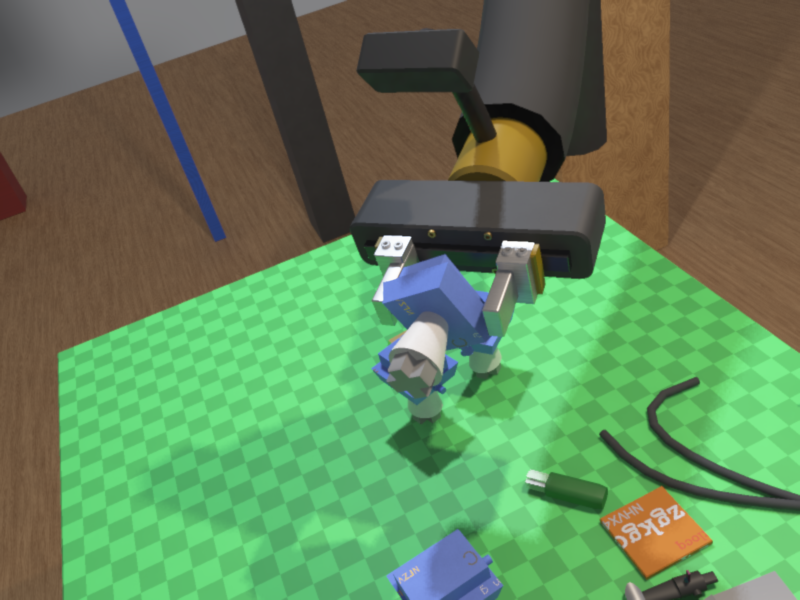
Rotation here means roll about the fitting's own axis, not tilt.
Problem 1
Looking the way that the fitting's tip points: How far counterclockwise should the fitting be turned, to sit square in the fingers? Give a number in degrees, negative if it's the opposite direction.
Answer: 24

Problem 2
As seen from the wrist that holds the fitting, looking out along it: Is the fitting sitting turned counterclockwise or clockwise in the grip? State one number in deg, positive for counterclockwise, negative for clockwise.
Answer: -24

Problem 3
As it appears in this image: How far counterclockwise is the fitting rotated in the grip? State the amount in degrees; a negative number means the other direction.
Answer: 24

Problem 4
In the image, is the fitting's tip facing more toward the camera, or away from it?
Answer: toward

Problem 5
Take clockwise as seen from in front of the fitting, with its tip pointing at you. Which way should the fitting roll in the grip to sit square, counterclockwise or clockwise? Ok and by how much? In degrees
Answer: 24° clockwise
